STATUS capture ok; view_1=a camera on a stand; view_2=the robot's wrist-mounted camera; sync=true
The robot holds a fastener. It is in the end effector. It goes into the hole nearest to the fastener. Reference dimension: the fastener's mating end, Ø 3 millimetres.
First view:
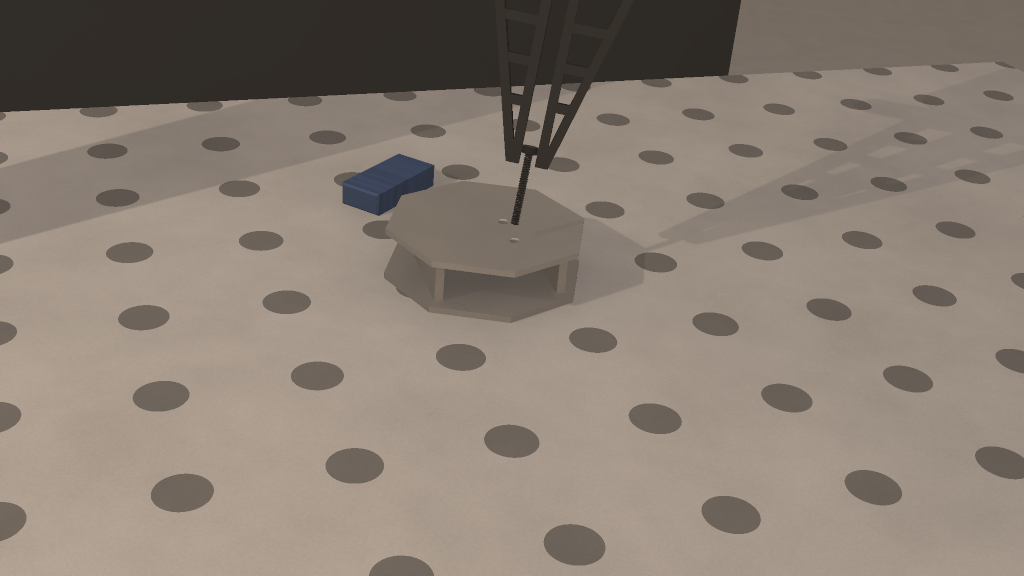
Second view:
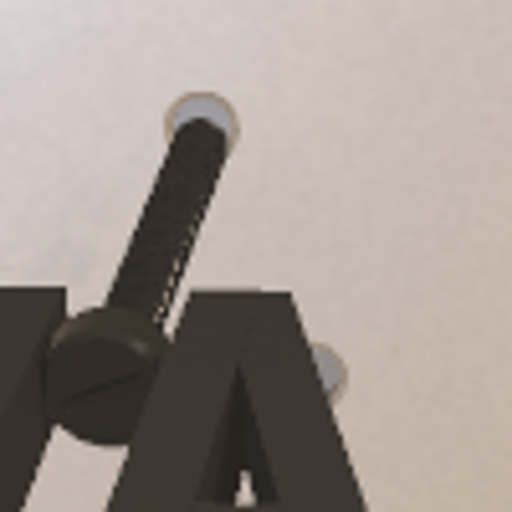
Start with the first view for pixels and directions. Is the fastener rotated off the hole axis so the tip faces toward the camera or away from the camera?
toward
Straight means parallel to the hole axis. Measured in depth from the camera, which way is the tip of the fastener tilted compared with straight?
Toward the camera
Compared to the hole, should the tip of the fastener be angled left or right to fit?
Right.
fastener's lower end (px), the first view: [514, 224]
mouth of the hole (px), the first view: [514, 240]
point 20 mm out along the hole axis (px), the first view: [519, 187]
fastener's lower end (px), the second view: [201, 142]
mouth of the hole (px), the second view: [201, 129]
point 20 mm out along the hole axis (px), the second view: [171, 183]
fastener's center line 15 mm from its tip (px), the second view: [152, 267]
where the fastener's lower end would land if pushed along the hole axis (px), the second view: [209, 127]
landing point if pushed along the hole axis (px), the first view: [513, 240]
